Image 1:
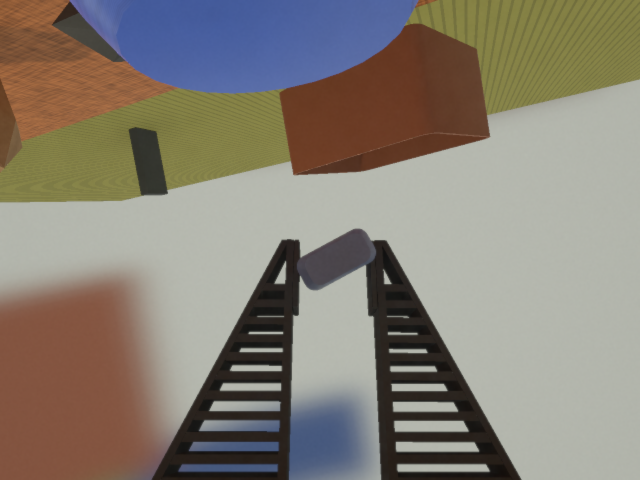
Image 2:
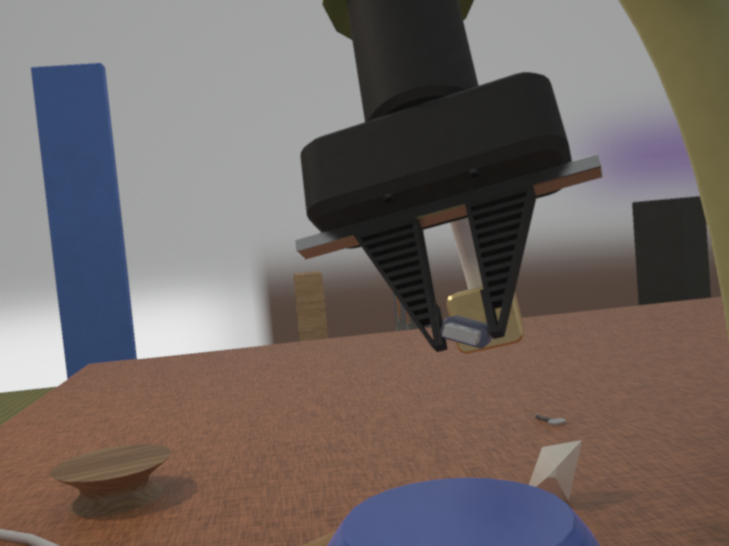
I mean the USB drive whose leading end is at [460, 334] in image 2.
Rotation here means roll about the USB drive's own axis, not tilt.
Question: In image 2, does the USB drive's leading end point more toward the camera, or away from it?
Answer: Toward

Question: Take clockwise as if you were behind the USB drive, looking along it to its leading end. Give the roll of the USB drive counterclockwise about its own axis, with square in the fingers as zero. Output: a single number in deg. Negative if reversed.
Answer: 29
